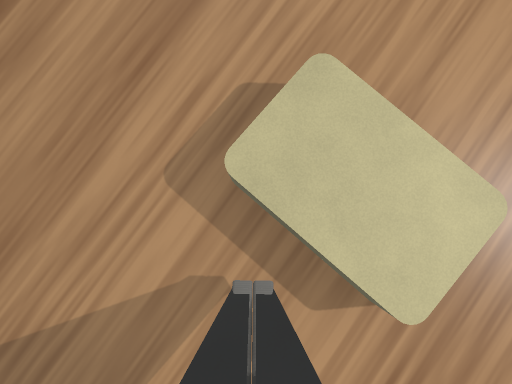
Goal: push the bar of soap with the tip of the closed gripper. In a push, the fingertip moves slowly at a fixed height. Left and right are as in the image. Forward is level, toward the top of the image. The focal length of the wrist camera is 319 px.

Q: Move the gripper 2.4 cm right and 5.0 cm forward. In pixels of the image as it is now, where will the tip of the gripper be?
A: (315, 154)

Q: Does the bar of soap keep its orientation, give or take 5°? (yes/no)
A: no

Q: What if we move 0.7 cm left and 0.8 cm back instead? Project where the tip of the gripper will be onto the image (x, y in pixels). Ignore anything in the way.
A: (234, 311)
